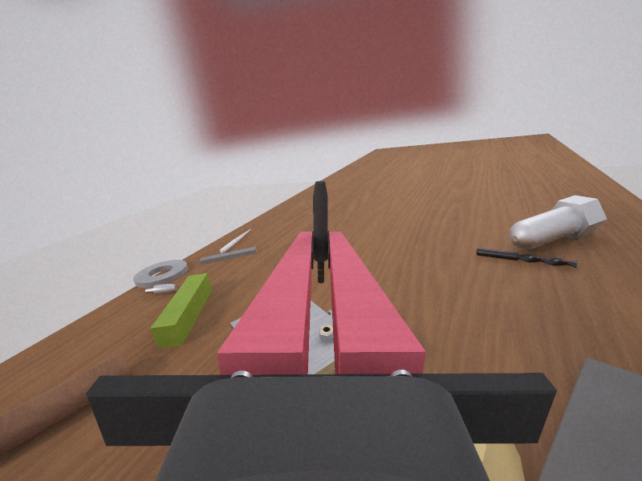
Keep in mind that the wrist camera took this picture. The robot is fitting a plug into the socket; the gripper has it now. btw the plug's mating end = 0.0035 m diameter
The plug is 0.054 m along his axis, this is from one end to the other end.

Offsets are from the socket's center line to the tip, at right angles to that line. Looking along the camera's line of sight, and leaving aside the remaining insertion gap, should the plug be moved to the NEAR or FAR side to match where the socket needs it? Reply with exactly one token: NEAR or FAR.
FAR

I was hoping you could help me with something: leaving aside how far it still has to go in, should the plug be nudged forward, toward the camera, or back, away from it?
back

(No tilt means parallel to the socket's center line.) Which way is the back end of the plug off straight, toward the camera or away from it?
Away from the camera, by 4°.

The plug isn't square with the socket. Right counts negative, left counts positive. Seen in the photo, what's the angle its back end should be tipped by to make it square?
4°

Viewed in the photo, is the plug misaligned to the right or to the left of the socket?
Left

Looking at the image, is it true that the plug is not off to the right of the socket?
Yes
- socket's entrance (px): (326, 329)
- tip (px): (321, 282)
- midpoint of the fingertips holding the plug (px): (320, 238)
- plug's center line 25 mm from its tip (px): (320, 238)
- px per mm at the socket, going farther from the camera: 1.2
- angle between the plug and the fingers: 90 degrees
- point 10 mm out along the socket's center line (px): (325, 315)
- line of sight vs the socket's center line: 48 degrees
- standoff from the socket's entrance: 34 mm
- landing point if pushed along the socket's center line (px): (325, 332)
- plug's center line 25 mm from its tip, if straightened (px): (317, 240)
